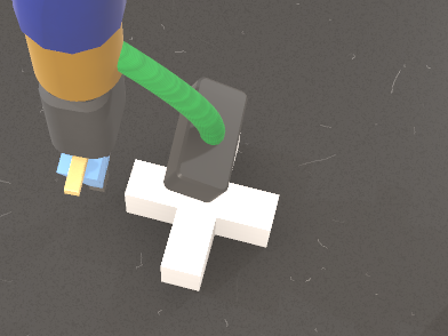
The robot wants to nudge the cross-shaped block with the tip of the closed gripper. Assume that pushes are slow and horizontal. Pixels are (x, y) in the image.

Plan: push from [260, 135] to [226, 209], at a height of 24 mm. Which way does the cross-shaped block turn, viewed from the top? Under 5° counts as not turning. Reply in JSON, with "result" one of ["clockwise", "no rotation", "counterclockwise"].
{"result": "clockwise"}

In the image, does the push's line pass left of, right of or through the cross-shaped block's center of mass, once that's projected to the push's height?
Right of it

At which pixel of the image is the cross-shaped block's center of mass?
[201, 203]

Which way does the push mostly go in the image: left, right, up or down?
down
